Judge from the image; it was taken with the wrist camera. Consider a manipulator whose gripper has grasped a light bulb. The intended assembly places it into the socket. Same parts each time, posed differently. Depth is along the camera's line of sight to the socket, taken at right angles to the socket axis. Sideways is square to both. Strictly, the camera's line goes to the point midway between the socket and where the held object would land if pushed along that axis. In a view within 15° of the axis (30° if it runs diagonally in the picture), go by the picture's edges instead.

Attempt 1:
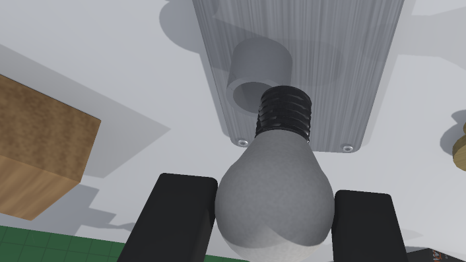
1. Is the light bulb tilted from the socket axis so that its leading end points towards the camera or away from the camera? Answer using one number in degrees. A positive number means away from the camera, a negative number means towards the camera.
1

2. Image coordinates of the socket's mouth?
(257, 98)

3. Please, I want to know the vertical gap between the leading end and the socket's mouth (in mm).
8.5 mm

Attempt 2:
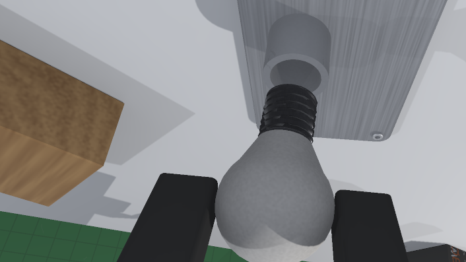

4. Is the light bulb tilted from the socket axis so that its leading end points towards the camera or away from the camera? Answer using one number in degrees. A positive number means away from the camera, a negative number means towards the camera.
-1

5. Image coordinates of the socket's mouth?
(295, 78)

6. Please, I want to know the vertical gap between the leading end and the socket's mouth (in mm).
11.3 mm

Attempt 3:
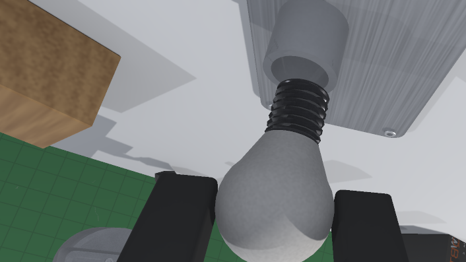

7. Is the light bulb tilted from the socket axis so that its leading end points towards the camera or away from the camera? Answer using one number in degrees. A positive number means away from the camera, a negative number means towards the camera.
0

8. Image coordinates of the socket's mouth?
(299, 75)

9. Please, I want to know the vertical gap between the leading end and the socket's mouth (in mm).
3.4 mm

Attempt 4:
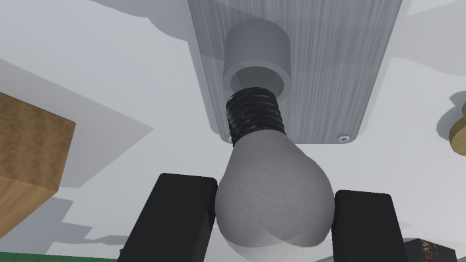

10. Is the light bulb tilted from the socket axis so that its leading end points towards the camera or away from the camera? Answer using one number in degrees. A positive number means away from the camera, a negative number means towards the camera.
2

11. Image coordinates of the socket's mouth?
(257, 85)

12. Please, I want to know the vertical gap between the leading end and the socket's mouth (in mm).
7.4 mm

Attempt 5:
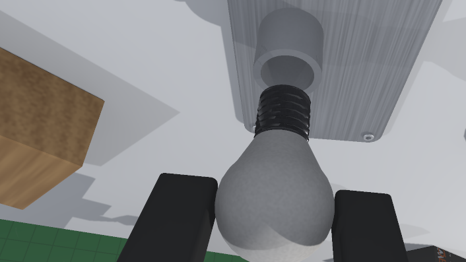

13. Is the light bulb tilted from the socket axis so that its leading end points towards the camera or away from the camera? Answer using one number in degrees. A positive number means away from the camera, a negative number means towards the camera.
0

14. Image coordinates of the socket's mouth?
(287, 75)

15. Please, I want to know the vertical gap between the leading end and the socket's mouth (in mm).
8.7 mm

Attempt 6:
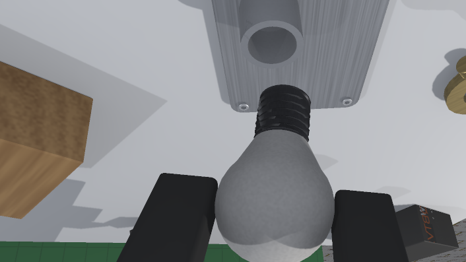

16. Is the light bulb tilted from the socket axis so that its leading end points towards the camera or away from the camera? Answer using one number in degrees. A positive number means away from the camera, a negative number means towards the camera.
1

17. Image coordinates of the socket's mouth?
(272, 46)

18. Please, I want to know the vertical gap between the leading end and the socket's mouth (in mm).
23.9 mm

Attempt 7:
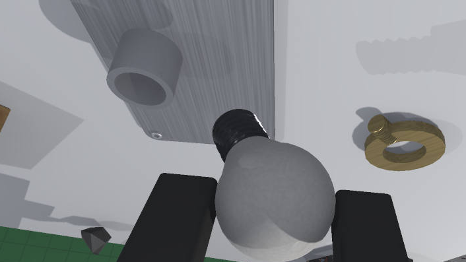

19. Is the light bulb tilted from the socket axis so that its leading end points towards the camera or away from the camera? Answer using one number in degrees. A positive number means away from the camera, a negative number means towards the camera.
29

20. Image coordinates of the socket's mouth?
(140, 89)

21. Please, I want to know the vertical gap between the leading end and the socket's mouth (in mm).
12.7 mm

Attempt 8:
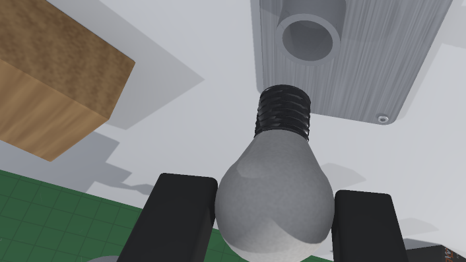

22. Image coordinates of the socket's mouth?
(307, 41)

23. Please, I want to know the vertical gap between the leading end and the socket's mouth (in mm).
22.0 mm
